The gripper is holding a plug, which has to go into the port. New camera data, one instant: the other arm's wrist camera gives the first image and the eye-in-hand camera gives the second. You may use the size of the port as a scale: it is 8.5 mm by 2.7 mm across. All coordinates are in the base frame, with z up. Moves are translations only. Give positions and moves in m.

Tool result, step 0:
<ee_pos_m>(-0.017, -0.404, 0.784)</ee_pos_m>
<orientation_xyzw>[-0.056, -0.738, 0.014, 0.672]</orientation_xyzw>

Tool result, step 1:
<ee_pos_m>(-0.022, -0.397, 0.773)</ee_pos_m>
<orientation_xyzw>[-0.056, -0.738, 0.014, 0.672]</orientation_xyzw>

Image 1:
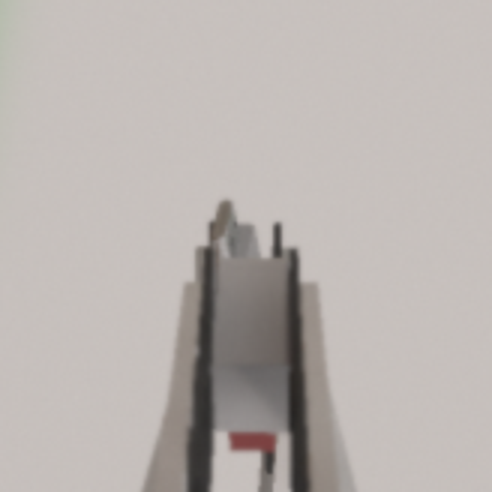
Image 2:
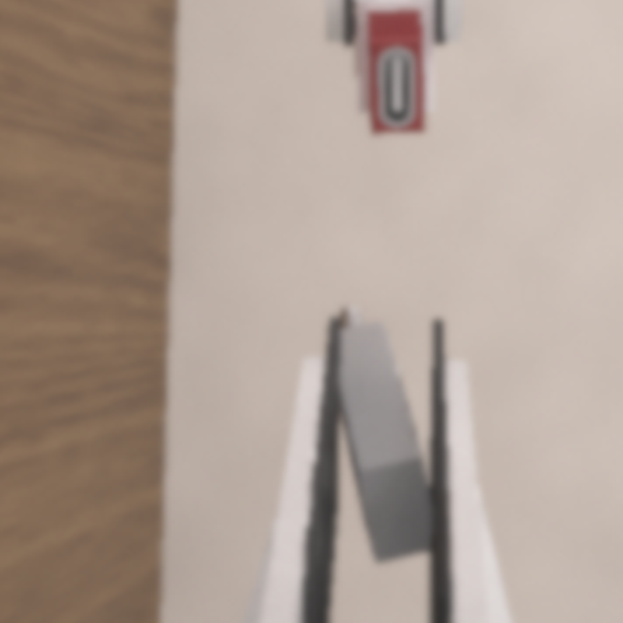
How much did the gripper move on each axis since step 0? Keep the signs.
(-0.005, 0.007, -0.011)
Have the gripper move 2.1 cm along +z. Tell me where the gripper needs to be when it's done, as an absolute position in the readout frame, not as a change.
(-0.022, -0.397, 0.794)
